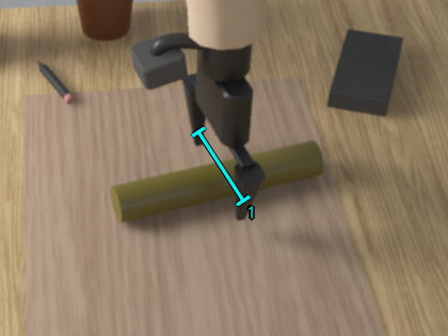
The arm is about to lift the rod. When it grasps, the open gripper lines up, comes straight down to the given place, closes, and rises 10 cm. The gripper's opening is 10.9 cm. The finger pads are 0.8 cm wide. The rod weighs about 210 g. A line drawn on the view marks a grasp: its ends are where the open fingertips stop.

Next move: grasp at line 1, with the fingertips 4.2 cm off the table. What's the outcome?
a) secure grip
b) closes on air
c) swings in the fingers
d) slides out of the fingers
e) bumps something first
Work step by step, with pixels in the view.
Open fingertips: (198, 131) and (243, 200)
Way in: clear.
Between the pads: nothing. They close 0.5 cm short of it.
Answer: b
